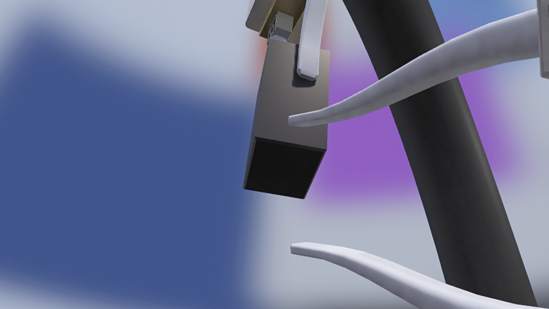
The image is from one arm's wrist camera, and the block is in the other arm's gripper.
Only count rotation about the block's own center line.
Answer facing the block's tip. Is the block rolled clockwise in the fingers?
no

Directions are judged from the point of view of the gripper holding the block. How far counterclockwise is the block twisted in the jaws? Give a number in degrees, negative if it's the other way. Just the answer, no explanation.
-11

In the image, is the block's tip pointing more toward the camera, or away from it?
toward

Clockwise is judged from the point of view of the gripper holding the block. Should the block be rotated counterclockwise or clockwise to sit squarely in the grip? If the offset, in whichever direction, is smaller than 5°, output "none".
counterclockwise

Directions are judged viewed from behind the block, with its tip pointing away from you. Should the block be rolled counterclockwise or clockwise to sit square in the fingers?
counterclockwise
